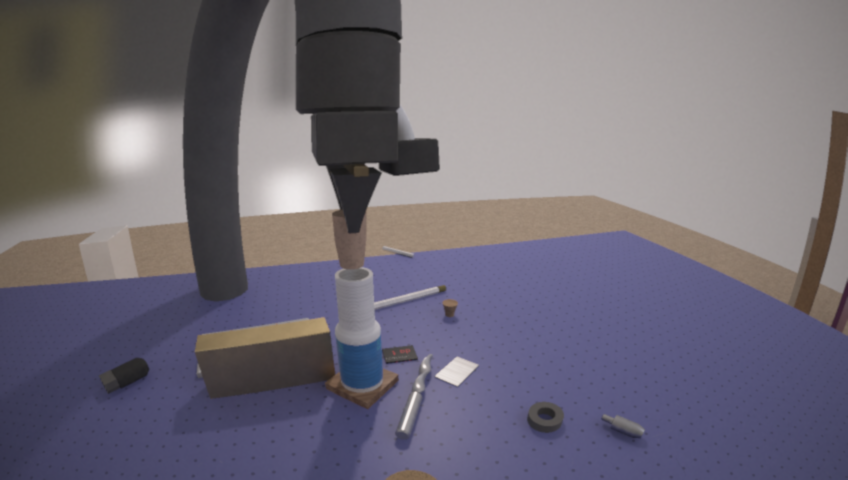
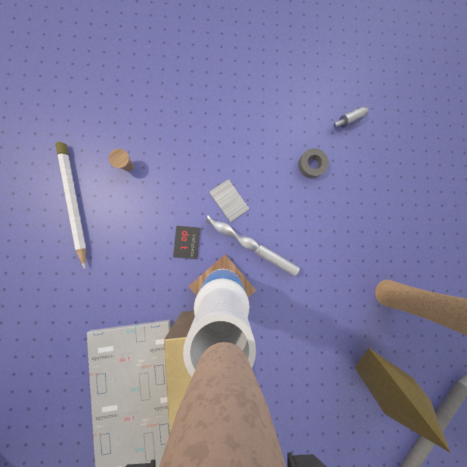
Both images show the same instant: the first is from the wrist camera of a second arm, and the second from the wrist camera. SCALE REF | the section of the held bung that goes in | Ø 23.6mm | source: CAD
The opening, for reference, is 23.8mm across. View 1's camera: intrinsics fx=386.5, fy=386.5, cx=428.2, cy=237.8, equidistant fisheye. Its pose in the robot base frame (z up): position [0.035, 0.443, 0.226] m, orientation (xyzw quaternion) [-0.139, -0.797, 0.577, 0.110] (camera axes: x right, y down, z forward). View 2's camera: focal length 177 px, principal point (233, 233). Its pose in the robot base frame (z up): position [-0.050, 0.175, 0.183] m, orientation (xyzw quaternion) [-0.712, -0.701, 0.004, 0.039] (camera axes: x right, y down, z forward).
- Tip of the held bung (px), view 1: (351, 264)
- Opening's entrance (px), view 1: (353, 274)
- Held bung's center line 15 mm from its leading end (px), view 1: (350, 246)
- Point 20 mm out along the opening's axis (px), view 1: (352, 249)
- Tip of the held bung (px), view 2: (223, 368)
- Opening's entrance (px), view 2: (219, 351)
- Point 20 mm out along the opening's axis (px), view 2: (218, 393)
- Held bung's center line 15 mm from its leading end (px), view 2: (223, 407)
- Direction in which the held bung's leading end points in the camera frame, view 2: [-0.05, 0.06, 1.00]
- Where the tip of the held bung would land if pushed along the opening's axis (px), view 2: (223, 354)
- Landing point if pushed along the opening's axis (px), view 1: (352, 275)
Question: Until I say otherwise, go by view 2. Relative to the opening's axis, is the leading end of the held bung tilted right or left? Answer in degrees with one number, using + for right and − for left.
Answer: 0
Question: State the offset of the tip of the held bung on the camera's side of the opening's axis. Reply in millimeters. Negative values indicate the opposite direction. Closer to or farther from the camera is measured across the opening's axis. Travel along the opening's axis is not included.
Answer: -1.2
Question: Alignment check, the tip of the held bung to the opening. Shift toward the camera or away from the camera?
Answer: Toward
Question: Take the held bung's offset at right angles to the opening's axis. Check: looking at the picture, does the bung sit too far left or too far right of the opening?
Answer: Too far right
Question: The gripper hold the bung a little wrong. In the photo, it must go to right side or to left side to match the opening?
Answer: Left side
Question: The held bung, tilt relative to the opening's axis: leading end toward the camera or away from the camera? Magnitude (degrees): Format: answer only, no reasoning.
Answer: 0°
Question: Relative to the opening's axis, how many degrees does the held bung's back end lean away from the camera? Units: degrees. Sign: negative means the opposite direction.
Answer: 0
